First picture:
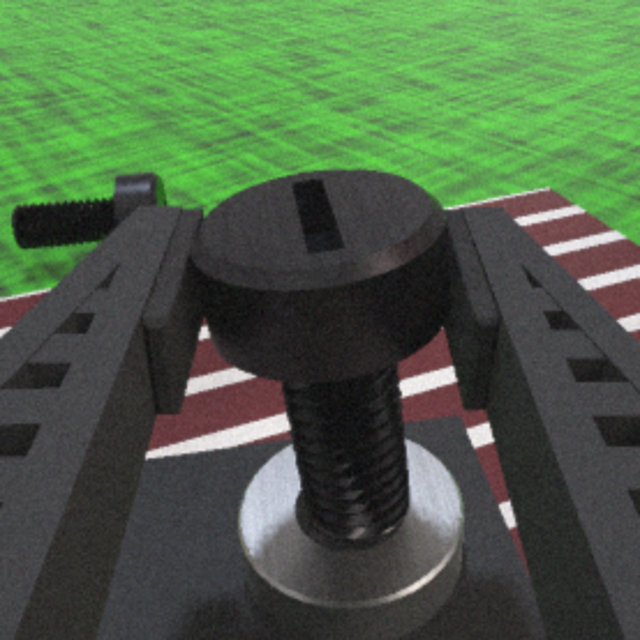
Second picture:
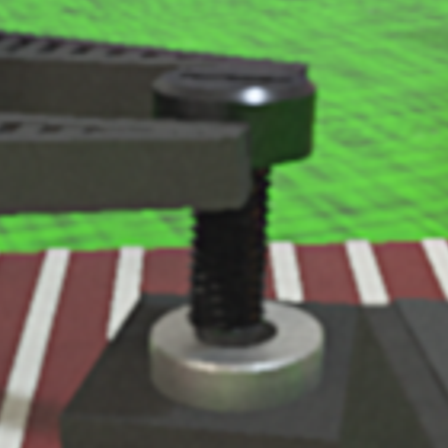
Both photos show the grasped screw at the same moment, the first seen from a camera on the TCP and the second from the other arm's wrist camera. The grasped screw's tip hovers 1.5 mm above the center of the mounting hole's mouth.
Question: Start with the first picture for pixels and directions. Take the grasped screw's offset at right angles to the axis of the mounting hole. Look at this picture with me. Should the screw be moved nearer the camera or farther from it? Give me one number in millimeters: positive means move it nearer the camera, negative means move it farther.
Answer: -1.3 mm
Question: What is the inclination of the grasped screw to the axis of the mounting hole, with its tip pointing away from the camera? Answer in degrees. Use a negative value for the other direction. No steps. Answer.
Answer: -1.4
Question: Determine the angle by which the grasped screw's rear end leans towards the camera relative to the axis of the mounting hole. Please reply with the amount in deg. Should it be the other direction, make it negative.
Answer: -1.4
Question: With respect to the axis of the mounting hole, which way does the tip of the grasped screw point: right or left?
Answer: Right
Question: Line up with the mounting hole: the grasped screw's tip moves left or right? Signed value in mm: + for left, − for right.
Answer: 0.9
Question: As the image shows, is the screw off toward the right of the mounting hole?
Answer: Yes
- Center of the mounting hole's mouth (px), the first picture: (351, 504)
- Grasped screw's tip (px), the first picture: (358, 503)
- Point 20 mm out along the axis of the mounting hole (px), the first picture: (344, 364)
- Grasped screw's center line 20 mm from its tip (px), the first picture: (337, 358)
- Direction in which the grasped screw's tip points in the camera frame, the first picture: [0.10, 0.88, 0.47]
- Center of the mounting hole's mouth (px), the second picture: (235, 331)
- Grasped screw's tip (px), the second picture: (225, 323)
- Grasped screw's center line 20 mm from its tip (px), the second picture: (230, 190)
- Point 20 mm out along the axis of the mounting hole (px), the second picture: (234, 202)
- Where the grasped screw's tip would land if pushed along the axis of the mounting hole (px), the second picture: (225, 332)
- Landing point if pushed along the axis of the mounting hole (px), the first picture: (359, 513)
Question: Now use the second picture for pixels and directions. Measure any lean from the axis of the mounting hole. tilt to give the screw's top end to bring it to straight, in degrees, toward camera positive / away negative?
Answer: +3.8°
